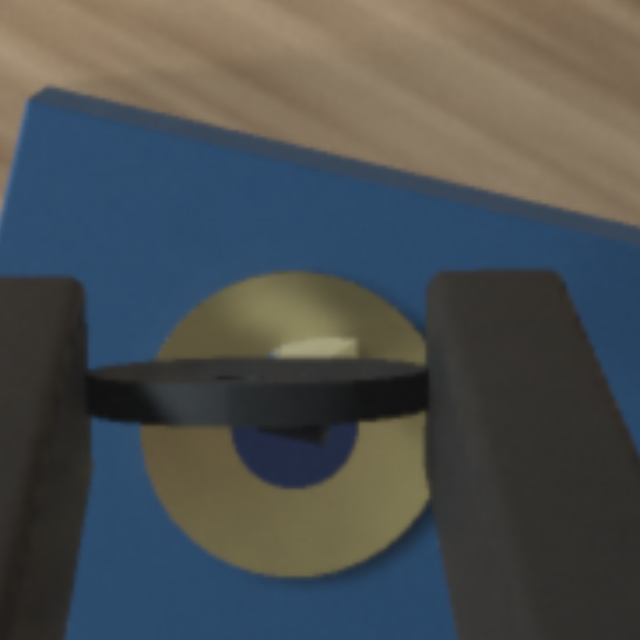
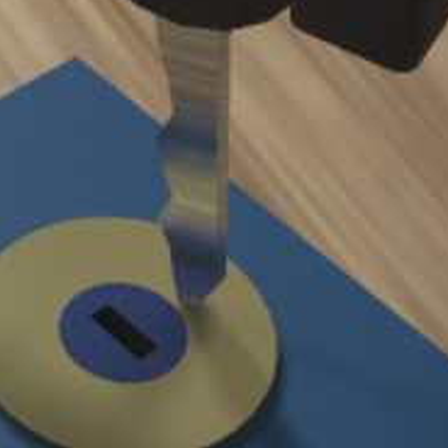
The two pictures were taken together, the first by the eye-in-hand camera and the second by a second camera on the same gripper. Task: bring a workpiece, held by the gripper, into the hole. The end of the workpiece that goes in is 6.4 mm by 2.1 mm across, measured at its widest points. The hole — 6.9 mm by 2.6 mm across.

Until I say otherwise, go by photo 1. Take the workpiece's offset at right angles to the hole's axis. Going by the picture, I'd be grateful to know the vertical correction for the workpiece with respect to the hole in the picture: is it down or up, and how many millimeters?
Down, 8 mm
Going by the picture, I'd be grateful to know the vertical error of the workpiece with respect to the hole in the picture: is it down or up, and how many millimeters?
Up, 8 mm
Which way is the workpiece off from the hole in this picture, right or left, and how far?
Right, 3 mm
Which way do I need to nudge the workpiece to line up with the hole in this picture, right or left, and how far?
Left, 3 mm
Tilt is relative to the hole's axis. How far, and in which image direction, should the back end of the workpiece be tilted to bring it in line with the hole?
12° to the right
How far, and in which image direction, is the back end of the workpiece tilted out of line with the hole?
12° to the left
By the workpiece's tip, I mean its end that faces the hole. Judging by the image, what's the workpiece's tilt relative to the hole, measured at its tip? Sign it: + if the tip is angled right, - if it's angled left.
12°
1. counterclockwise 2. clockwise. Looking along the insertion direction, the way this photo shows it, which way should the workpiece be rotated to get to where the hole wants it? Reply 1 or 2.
2
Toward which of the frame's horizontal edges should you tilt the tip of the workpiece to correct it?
Toward the top edge
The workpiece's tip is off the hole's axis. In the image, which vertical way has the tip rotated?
Down
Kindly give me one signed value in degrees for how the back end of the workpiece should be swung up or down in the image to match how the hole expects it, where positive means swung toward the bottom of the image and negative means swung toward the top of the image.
+4°
